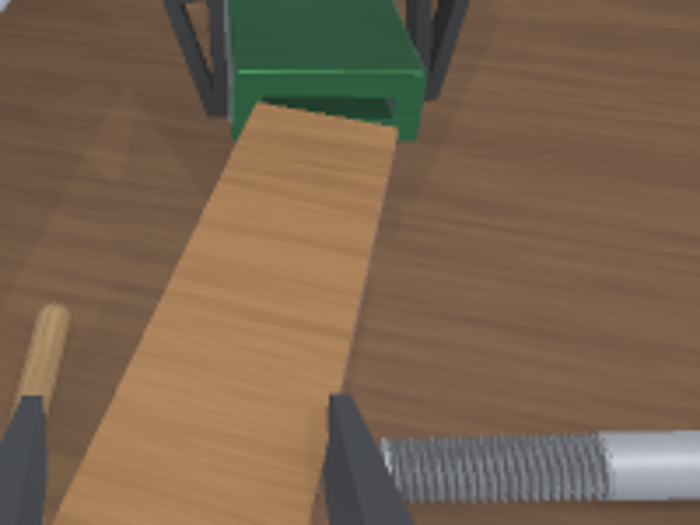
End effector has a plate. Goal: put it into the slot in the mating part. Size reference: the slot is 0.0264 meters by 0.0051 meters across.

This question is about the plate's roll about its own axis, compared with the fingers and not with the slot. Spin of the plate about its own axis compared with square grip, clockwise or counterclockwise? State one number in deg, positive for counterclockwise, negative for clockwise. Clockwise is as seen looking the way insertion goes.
0

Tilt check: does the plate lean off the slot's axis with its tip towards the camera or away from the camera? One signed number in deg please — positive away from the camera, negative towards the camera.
5

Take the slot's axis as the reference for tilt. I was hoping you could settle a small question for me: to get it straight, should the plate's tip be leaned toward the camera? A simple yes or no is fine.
Yes

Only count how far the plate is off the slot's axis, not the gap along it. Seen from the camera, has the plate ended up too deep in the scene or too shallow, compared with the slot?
Too shallow

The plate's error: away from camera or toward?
Toward the camera.

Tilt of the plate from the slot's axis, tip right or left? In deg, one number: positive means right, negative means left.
18

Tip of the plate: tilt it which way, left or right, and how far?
18° to the left

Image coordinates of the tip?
(325, 125)

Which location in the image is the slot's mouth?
(328, 107)

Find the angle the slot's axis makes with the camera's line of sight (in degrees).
34

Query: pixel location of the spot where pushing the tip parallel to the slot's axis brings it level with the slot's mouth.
(315, 84)

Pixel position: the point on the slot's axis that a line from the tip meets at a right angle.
(339, 149)

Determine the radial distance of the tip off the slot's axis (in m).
0.0062
